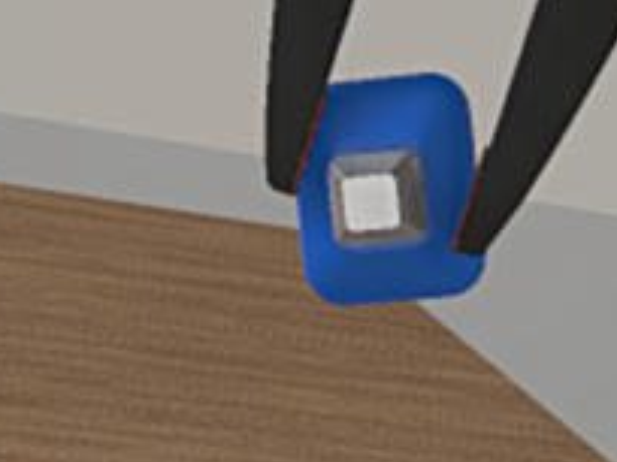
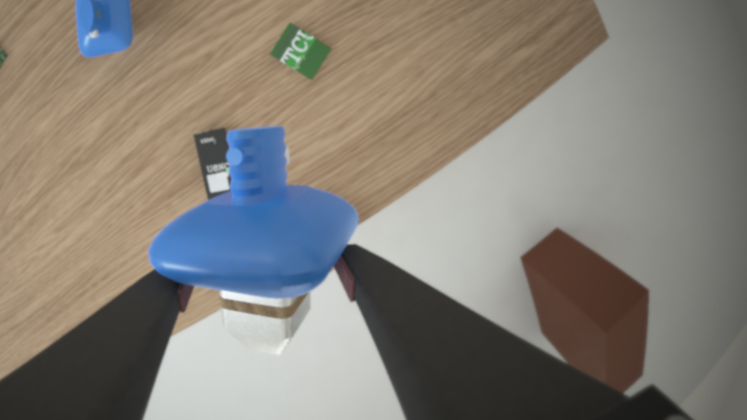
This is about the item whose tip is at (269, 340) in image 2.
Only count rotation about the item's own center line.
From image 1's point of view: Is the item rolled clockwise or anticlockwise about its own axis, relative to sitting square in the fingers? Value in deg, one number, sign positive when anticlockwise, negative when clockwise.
24

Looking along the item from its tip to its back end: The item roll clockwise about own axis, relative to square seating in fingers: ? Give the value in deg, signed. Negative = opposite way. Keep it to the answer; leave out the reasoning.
-24
